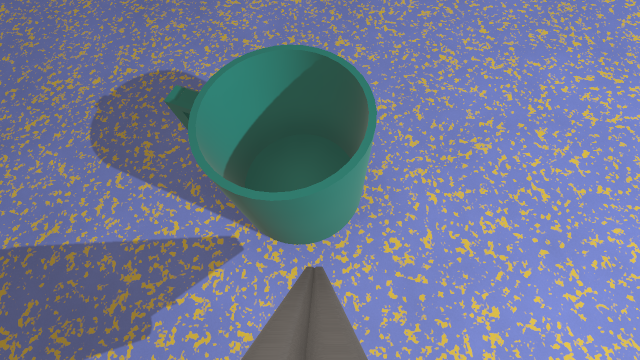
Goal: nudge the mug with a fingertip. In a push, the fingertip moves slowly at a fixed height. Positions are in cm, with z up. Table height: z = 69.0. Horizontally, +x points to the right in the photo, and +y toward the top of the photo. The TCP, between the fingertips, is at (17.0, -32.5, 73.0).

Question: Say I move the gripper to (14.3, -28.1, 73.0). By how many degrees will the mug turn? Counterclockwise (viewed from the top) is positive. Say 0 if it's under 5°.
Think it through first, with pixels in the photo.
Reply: The push goes from (314, 271) to (267, 189).
In the photo, it goes mostly up.
The center of mass is at (286, 158). Projected to the push's height, it's at (284, 153).
The push's line passes left of the center of mass.
Pushing up, left of the center of mass, turns it clockwise.
Answer: -13
